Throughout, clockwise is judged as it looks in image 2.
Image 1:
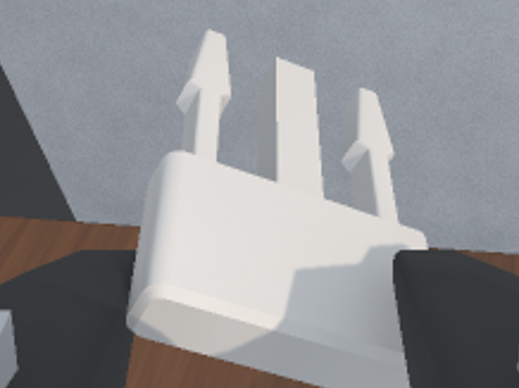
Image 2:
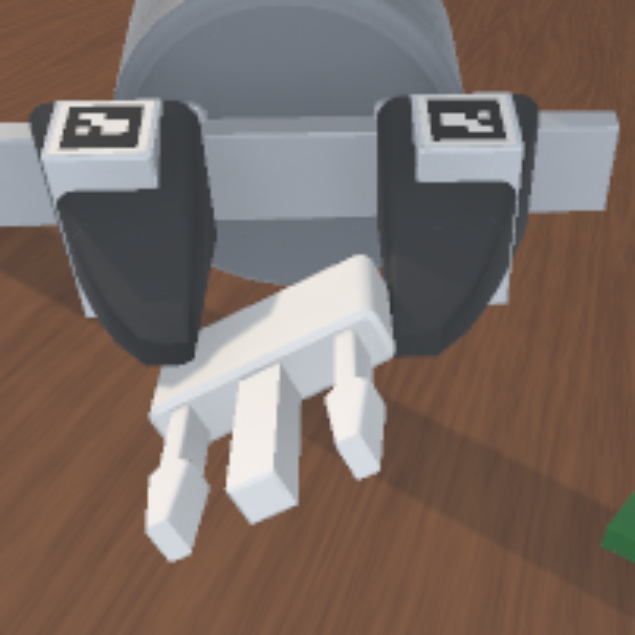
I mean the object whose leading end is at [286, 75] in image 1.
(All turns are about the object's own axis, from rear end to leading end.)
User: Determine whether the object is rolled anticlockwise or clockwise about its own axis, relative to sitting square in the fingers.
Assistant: Anticlockwise
